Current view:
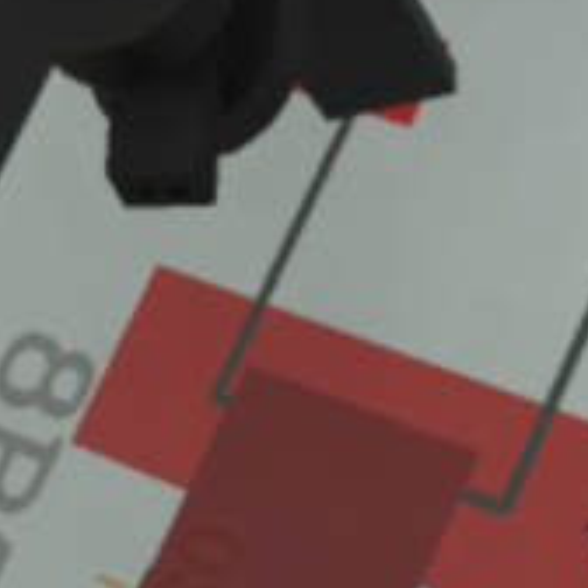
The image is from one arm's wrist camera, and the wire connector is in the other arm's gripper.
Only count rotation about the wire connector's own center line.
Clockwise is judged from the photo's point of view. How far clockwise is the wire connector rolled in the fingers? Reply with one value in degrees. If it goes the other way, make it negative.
+15

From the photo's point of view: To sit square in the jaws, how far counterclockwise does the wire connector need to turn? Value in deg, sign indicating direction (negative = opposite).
+15

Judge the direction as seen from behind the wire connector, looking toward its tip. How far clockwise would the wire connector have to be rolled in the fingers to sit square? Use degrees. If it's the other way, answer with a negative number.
+15
